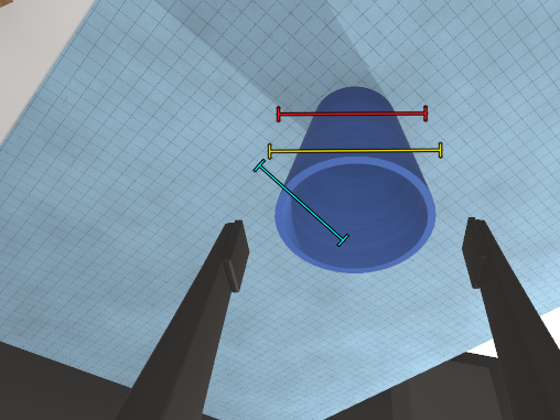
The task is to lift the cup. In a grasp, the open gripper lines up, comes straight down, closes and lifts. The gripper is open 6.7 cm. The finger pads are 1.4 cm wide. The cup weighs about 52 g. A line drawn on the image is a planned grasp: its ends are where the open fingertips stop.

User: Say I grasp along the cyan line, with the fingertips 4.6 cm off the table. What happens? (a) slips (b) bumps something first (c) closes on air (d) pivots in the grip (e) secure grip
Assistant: a
